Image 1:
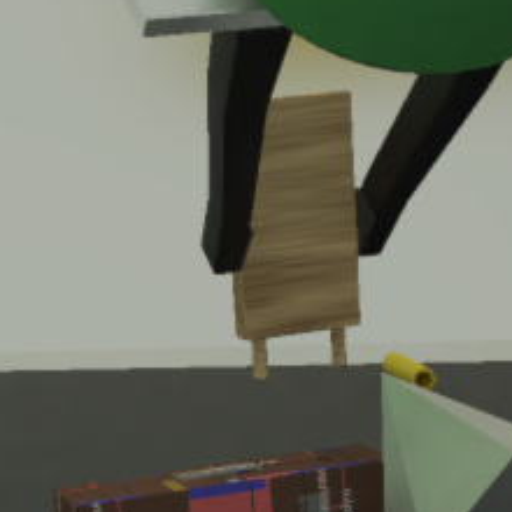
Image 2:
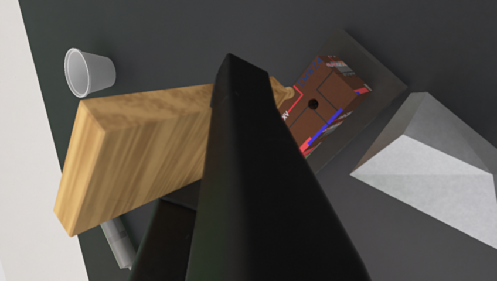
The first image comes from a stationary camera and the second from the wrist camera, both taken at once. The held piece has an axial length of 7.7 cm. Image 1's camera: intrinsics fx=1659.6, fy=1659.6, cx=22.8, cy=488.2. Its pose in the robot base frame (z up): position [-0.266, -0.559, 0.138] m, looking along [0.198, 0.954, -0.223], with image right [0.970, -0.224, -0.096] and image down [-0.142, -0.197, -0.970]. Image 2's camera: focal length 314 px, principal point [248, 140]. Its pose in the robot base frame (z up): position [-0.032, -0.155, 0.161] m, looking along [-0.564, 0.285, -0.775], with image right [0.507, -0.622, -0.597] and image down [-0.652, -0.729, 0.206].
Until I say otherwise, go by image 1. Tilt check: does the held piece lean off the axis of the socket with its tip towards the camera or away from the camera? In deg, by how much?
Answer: away, 1 deg
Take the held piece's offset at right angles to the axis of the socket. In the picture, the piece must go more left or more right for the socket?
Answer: More left
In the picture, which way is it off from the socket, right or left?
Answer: right
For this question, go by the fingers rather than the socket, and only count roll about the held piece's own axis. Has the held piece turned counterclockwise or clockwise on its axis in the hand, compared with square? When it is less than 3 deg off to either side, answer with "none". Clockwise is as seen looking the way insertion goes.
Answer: none
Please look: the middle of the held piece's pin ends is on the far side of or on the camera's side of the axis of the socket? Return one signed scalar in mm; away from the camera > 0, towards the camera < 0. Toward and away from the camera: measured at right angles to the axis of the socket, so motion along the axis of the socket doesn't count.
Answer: 5
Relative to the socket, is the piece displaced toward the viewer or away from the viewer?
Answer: Away from the viewer
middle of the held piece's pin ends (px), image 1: [300, 372]
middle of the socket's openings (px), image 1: [284, 464]
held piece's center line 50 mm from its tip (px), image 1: [291, 195]
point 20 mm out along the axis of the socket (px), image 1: [279, 396]
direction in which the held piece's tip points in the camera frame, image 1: [0.09, 0.97, 0.25]
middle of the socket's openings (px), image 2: [296, 122]
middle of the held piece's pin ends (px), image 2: [273, 116]
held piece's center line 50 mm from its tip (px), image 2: [175, 146]
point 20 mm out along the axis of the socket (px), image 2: [273, 130]
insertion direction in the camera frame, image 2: [0.60, -0.21, 0.78]
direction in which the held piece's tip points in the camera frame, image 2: [0.58, -0.22, 0.78]
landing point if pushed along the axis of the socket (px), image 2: [303, 107]
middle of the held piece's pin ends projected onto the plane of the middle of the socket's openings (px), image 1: [305, 459]
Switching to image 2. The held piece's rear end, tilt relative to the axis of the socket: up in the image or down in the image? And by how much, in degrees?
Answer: down, 1 deg
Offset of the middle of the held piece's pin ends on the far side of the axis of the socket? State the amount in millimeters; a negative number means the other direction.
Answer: -5
